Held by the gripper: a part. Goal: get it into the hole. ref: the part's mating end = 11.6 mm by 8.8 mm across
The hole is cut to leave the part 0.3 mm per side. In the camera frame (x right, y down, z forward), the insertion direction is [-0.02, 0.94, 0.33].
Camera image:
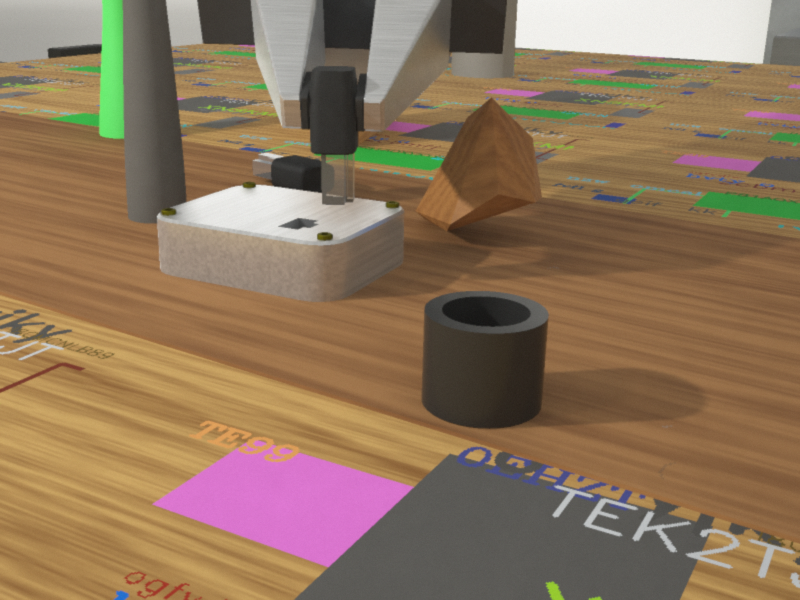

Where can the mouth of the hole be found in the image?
(298, 223)
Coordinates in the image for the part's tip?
(335, 200)
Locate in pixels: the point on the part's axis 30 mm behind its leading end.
(334, 97)
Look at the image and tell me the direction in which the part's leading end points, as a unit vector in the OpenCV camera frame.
[-0.01, 0.95, 0.33]
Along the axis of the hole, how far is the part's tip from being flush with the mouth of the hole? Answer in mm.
8.4 mm
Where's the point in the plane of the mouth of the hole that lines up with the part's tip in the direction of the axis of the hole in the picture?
(335, 228)
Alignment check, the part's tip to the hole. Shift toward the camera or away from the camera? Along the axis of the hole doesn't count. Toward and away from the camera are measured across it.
Away
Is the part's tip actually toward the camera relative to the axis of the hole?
Yes
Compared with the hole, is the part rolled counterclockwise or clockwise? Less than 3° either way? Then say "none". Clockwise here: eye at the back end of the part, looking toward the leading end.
Counterclockwise
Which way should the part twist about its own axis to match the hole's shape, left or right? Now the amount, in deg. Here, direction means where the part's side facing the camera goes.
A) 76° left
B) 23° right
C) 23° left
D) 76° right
C
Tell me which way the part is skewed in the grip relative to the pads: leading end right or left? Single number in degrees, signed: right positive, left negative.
1
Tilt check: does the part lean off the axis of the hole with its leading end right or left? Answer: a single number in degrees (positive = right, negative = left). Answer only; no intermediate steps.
1
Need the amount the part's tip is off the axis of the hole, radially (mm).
12.3 mm
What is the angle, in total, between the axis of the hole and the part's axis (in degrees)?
1°
